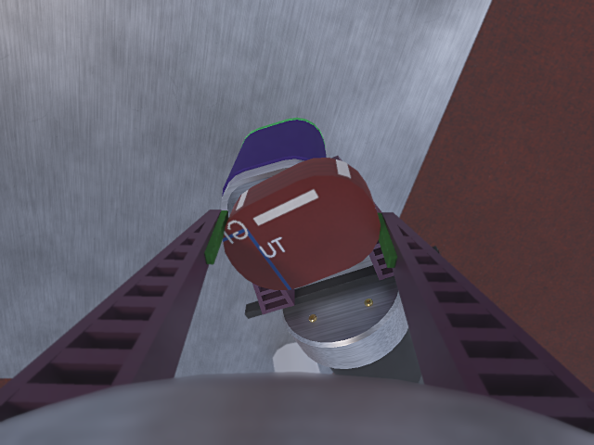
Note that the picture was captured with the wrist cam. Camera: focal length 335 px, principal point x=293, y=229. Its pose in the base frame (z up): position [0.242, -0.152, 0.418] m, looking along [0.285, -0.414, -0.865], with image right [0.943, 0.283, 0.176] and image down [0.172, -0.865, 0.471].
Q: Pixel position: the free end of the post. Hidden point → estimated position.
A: x=275, y=207
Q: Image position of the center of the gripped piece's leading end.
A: x=300, y=216
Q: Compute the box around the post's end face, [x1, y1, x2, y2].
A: [220, 167, 329, 242]
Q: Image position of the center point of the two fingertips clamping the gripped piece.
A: x=300, y=216
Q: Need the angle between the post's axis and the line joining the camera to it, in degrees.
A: 30.3°
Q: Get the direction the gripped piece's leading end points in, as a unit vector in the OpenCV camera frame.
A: [0.04, -0.54, 0.84]
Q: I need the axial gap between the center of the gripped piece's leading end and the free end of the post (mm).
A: 23.6 mm
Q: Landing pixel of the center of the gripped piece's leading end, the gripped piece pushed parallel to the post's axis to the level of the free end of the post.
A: x=301, y=185
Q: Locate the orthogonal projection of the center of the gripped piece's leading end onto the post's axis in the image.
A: x=270, y=240
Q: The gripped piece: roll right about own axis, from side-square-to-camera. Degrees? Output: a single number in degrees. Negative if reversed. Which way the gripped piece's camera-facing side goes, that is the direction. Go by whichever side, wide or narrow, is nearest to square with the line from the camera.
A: -30.8
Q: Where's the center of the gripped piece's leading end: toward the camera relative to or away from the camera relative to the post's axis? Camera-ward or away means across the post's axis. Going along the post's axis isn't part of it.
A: Toward
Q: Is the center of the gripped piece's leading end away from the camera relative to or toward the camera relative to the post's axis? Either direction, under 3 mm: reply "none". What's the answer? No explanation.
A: Toward
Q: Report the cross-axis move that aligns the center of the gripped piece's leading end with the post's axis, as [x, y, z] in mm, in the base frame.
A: [-7.1, -12.7, -3.1]
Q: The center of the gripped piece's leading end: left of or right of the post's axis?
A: Right
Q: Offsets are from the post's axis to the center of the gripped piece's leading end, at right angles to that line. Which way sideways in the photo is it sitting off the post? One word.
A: right
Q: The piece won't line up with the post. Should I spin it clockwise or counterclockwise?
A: Spin it 12.1° clockwise.
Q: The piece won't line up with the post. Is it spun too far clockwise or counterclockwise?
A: It's spun 12.1° too far counterclockwise.
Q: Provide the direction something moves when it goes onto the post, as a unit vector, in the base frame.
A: [0.17, 0.14, -0.98]
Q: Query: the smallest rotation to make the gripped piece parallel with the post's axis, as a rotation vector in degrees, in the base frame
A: [1, 1, 0]
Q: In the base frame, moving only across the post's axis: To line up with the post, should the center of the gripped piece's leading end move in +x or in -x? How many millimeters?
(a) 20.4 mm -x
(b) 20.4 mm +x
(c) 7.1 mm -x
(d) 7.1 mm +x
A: c
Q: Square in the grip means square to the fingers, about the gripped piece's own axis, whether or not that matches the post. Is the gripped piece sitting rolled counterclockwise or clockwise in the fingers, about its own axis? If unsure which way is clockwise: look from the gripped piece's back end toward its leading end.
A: Counterclockwise
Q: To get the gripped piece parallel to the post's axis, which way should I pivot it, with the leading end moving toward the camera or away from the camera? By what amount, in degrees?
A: Toward, 1.0°
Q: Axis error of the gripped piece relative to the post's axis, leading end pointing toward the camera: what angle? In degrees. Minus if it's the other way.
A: -1.0
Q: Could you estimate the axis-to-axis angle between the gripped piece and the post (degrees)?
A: 1.4°
